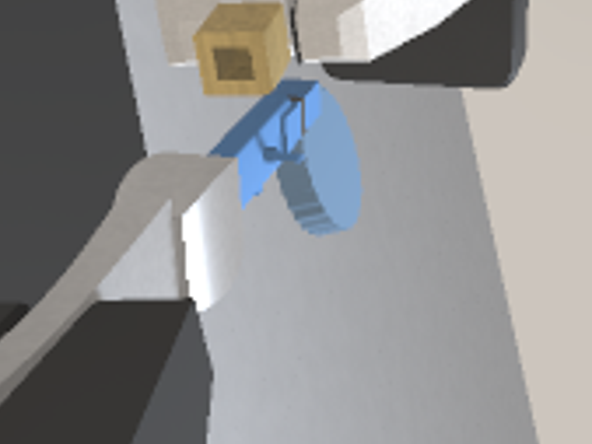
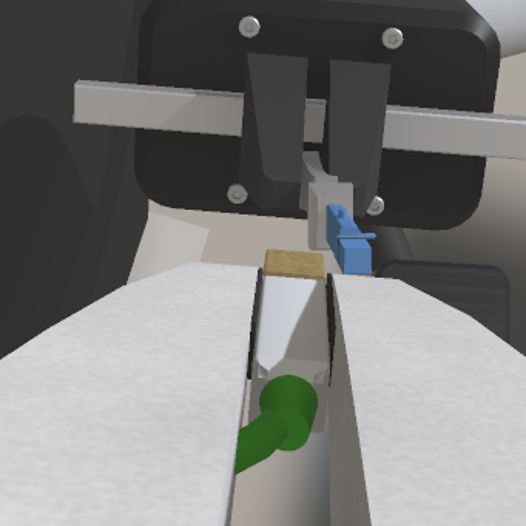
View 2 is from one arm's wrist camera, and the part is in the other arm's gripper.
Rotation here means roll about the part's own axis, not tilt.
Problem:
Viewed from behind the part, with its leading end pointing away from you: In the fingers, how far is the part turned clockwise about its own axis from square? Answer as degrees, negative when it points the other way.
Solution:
+4
